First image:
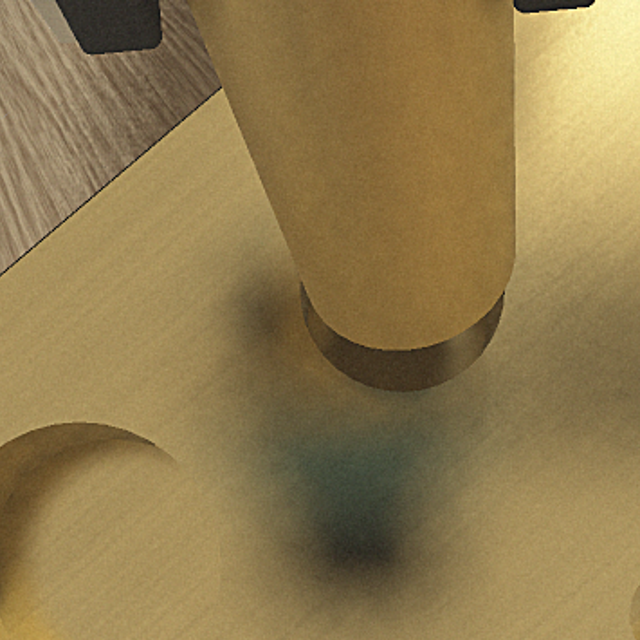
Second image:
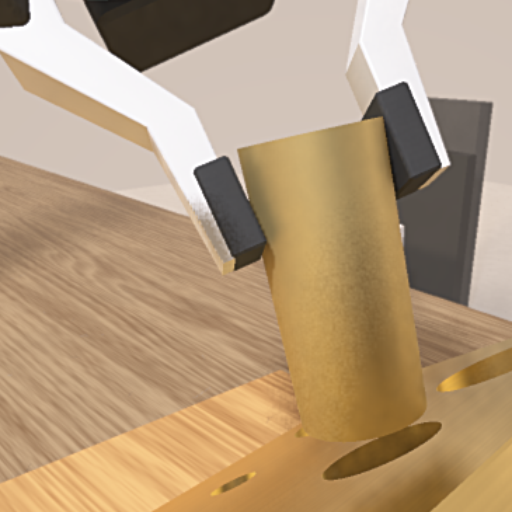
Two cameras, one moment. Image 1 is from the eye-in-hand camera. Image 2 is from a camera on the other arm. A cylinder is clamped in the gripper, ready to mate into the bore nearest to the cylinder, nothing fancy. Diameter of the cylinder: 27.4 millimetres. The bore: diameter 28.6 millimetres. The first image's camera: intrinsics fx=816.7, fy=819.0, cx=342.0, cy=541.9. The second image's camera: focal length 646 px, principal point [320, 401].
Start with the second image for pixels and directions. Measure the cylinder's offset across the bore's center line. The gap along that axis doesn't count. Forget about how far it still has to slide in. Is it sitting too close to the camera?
Yes
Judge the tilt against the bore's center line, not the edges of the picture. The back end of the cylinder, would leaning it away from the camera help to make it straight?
Yes
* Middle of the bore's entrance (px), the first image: [402, 289]
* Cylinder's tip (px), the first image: [407, 256]
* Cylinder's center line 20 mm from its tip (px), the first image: [382, 136]
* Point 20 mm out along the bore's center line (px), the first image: [411, 232]
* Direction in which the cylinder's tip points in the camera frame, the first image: [0.20, 0.31, 0.93]
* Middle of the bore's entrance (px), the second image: [381, 449]
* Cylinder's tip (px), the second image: [363, 412]
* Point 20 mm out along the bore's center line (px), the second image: [343, 366]
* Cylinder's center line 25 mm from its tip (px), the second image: [342, 300]
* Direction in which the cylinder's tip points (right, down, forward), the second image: [0.20, 0.91, 0.37]
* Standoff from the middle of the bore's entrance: 9.3 mm
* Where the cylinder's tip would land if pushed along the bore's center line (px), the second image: [381, 450]
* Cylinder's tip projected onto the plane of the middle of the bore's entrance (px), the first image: [403, 281]
